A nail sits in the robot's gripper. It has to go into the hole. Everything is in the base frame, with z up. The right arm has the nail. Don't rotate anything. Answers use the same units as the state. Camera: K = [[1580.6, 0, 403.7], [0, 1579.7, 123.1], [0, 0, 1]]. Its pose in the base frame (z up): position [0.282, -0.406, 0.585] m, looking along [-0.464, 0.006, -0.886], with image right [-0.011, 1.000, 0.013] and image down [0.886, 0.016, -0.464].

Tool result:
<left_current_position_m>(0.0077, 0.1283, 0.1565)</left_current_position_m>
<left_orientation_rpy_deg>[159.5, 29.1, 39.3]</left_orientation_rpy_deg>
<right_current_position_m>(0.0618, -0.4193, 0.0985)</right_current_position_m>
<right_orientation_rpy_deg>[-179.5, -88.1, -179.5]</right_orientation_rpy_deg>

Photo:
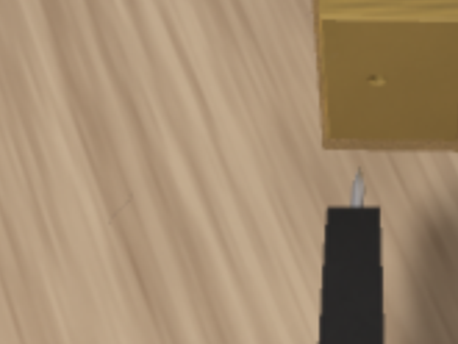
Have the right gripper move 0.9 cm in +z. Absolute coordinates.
(0.0618, -0.4193, 0.1075)
